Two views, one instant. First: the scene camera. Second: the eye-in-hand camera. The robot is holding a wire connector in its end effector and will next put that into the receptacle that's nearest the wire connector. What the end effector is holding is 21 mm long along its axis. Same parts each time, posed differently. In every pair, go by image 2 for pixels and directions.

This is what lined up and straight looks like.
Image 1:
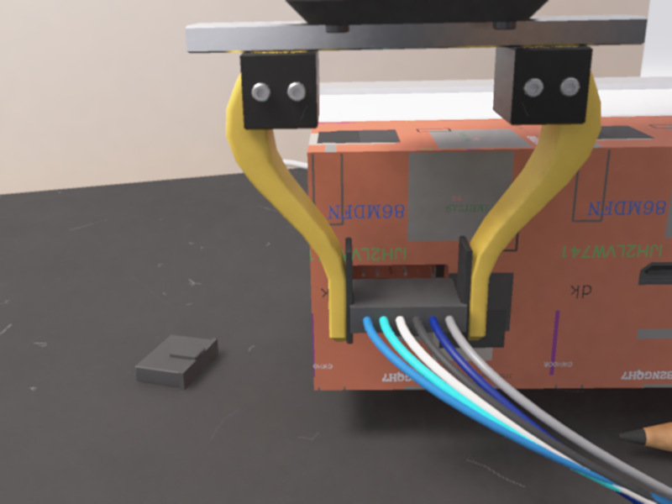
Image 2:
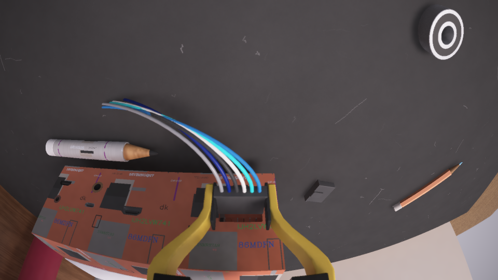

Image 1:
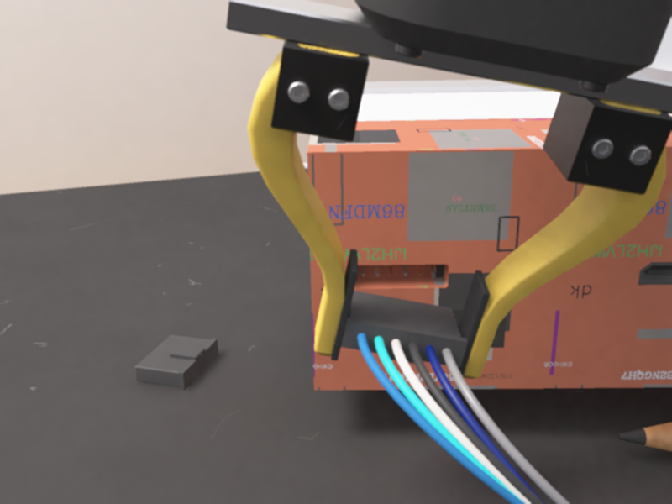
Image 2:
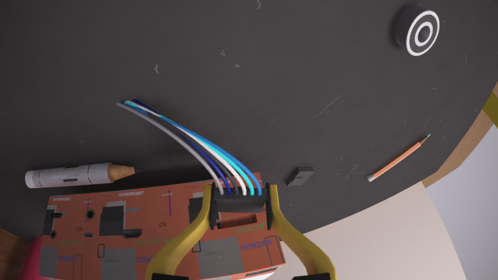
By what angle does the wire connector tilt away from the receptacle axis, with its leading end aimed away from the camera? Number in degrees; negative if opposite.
0

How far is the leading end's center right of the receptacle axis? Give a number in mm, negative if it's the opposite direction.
1.6
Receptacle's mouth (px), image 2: [236, 221]
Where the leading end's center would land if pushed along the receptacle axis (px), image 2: [239, 219]
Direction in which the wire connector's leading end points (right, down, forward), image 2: [-0.06, 0.65, 0.76]

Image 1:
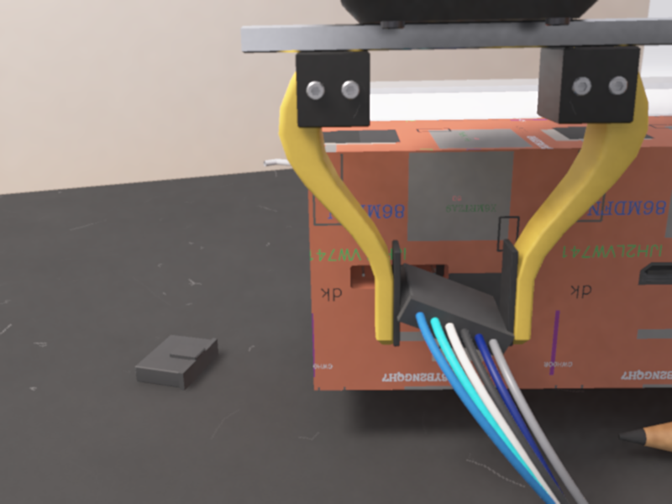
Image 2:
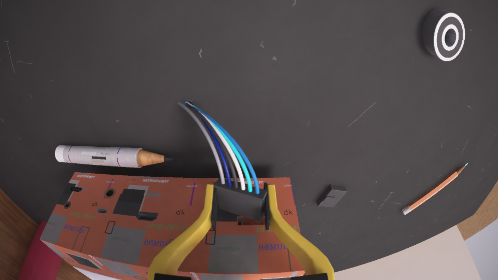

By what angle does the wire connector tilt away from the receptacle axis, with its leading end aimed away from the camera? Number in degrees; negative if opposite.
-7

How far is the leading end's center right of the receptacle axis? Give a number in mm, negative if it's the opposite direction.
-11.4
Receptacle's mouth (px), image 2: [259, 220]
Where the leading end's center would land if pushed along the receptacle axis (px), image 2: [241, 221]
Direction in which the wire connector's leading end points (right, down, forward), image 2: [0.03, 0.86, 0.52]

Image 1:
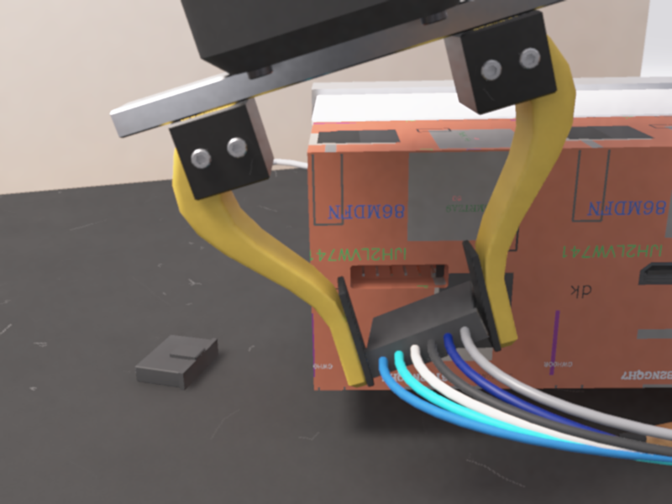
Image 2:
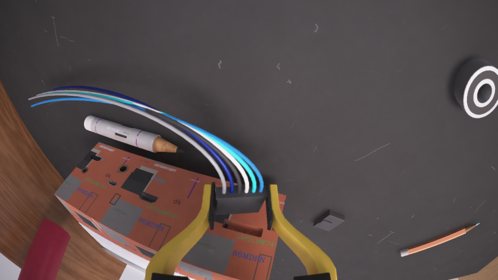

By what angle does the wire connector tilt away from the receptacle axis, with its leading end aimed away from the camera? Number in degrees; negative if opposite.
1

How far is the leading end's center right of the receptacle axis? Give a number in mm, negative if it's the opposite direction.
-5.0
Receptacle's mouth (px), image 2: [242, 228]
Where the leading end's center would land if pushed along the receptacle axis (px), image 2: [235, 226]
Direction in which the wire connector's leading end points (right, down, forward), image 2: [-0.20, 0.72, 0.66]
